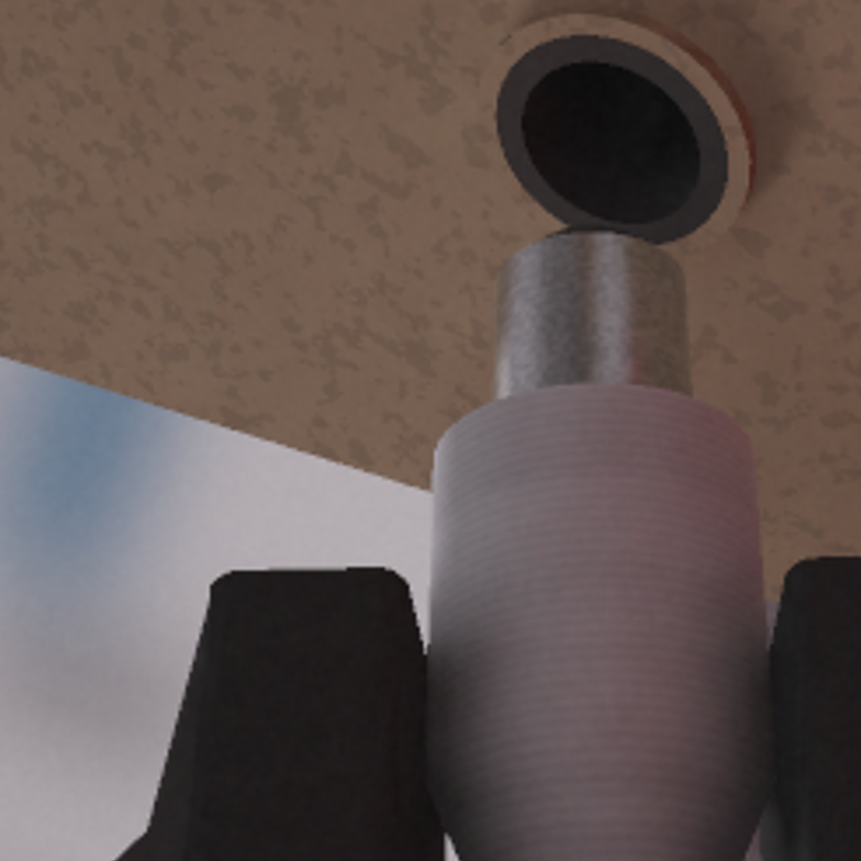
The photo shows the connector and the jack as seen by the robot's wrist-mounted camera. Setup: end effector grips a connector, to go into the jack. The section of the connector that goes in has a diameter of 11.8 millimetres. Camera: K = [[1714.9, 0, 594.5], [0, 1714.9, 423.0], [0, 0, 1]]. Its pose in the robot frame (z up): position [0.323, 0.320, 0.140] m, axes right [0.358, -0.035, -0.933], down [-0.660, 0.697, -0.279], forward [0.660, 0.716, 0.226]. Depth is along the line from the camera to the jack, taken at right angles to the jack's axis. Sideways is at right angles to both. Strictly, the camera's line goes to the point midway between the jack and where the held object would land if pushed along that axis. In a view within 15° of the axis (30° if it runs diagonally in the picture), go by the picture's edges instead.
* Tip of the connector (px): (589, 265)
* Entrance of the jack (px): (610, 145)
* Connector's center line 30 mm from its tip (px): (600, 730)
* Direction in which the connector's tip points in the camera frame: [-0.02, -0.87, 0.49]
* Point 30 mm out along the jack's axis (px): (411, 457)
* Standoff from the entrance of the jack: 9.4 mm
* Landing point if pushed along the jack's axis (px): (641, 178)
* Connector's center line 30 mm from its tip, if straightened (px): (374, 623)
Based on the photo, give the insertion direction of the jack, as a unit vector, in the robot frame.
[1.00, 0.00, 0.00]
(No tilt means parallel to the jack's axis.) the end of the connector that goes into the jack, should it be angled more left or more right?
right
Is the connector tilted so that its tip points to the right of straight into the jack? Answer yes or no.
no
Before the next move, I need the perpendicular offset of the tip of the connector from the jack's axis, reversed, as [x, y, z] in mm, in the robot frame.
[0.0, -2.0, 2.3]
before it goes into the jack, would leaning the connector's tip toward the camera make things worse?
yes
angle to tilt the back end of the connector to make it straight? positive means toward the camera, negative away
+6°
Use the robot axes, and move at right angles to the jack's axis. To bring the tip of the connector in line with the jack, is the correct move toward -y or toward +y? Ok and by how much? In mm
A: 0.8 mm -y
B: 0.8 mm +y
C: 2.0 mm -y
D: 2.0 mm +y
C
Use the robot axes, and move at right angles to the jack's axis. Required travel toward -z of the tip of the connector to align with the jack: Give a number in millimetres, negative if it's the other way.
-2.3
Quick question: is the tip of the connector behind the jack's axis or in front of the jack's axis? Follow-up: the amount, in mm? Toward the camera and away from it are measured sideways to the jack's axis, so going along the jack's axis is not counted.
Behind, 1.0 mm
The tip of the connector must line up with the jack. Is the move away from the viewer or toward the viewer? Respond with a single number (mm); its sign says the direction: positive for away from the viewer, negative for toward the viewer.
-1.0
